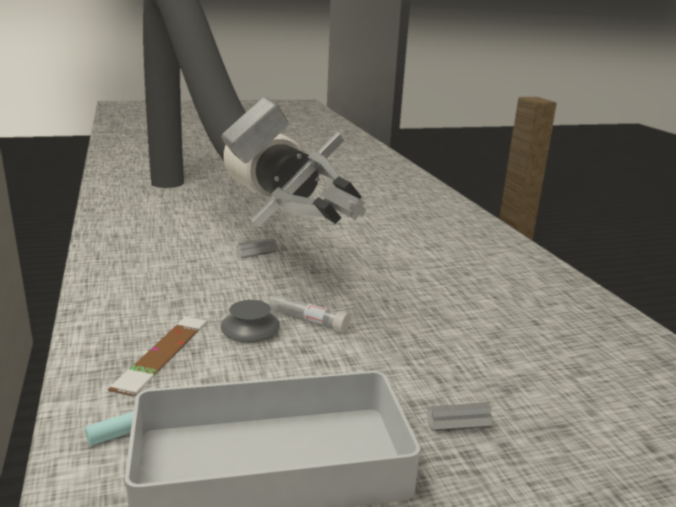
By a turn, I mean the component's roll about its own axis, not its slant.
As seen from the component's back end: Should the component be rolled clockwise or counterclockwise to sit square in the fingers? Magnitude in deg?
counterclockwise, 22°
